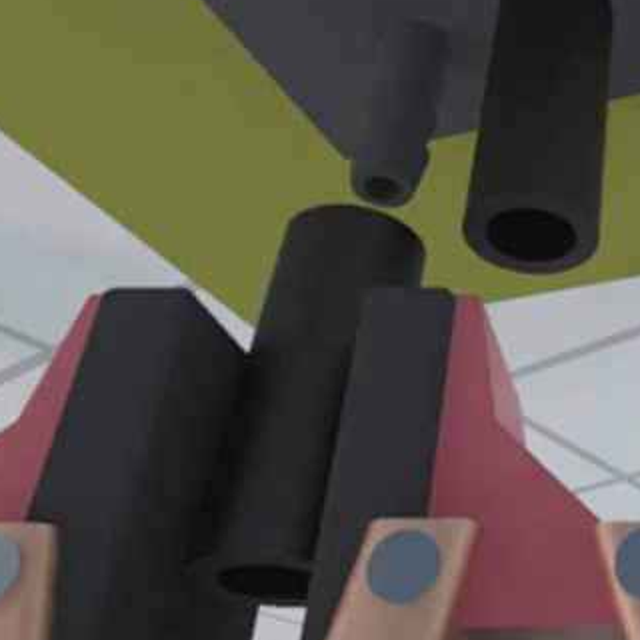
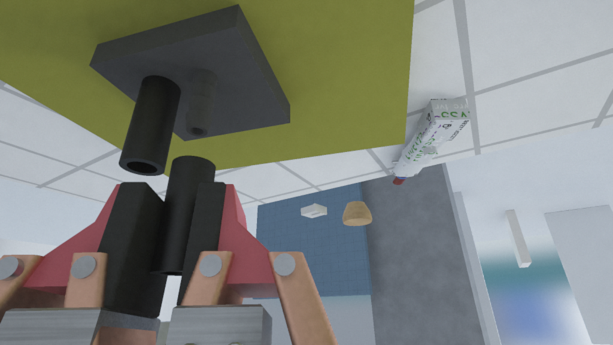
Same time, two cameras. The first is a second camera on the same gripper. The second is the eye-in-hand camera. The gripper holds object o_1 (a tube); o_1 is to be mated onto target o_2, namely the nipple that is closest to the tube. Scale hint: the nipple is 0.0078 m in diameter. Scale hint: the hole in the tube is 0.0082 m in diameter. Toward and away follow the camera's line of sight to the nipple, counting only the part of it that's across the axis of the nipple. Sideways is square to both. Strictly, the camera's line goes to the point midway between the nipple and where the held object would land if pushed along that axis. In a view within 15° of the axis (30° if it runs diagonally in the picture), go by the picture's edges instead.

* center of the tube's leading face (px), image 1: (357, 243)
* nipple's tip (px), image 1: (382, 188)
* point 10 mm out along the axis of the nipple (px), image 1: (362, 270)
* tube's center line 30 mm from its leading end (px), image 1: (277, 573)
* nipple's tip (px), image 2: (196, 131)
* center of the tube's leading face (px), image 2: (194, 164)
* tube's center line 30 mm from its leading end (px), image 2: (177, 270)
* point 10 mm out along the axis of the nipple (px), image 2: (191, 160)
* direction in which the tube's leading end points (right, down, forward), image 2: [-0.02, -0.91, 0.42]
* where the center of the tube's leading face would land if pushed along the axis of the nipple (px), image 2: (199, 137)
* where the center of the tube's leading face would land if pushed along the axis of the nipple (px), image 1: (377, 165)

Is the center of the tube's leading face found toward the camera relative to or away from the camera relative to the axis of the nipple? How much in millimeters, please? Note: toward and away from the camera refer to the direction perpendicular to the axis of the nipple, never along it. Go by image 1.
toward, 3.4 mm

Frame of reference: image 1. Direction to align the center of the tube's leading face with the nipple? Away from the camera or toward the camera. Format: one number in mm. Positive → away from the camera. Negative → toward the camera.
3.4

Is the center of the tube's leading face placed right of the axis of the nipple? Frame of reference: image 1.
no

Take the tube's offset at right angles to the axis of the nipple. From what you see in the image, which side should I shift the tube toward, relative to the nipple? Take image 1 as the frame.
The right
